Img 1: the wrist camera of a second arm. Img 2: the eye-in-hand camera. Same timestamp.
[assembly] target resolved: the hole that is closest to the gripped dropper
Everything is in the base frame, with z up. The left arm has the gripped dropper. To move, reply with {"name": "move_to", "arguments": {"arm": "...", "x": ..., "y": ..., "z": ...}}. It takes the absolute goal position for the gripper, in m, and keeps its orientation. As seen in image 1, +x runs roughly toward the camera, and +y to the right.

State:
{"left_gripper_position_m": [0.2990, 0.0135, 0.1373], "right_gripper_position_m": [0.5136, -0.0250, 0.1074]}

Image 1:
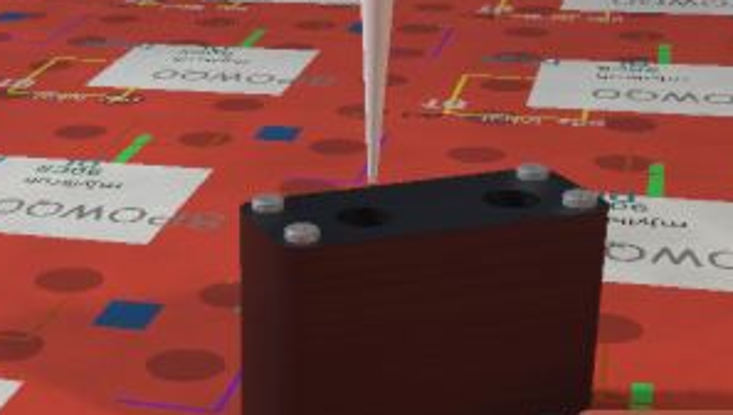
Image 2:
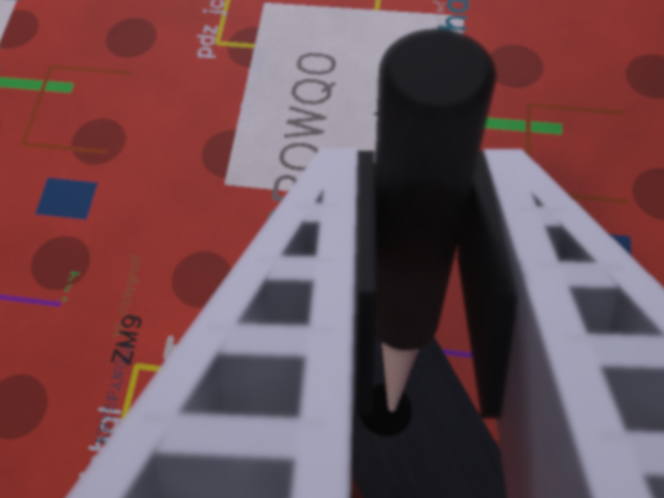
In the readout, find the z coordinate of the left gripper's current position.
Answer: 0.1373
